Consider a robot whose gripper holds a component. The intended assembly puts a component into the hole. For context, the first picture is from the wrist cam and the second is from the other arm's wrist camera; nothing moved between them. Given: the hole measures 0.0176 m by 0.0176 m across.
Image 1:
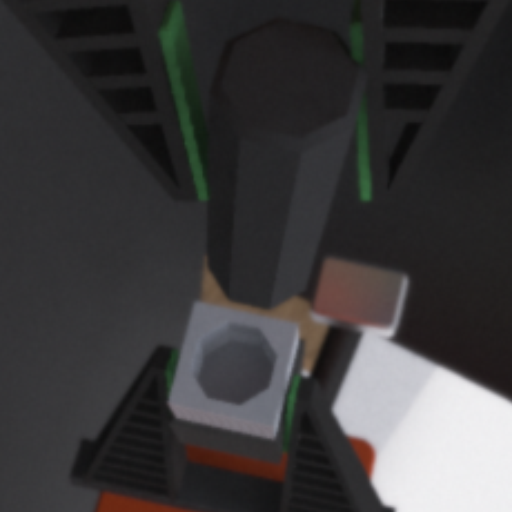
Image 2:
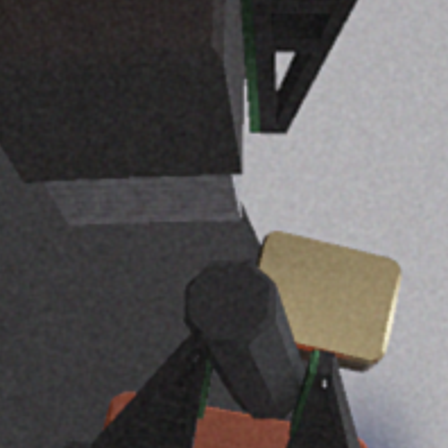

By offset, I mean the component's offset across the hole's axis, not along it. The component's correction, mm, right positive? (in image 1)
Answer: -6.8 mm
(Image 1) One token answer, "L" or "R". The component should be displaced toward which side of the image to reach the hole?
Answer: L
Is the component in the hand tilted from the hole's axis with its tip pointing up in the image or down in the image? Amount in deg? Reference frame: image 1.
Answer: 0.0°
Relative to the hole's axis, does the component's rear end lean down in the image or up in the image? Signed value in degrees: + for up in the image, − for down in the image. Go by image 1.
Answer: 0.0
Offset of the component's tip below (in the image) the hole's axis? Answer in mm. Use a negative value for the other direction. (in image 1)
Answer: -4.9
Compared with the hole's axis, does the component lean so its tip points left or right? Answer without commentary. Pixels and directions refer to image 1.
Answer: left
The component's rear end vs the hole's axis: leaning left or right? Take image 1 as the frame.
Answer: right
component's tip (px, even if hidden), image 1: (260, 262)
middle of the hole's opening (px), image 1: (233, 362)
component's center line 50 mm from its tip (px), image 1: (281, 129)
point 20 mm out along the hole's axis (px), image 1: (228, 338)
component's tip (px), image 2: (228, 300)
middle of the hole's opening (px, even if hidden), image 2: (157, 144)
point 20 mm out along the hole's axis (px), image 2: (176, 201)
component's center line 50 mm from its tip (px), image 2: (262, 372)
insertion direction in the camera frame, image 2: [-0.01, -0.16, -0.99]
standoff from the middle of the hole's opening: 50.9 mm
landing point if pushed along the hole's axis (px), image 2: (197, 184)
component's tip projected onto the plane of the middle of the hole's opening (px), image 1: (265, 341)
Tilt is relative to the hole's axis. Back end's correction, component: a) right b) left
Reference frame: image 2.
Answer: b
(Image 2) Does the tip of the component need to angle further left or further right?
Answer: Further right
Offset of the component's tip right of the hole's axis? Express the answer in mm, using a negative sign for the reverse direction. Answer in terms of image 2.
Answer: +3.6
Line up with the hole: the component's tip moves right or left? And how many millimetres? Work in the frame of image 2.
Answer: left, 3.6 mm
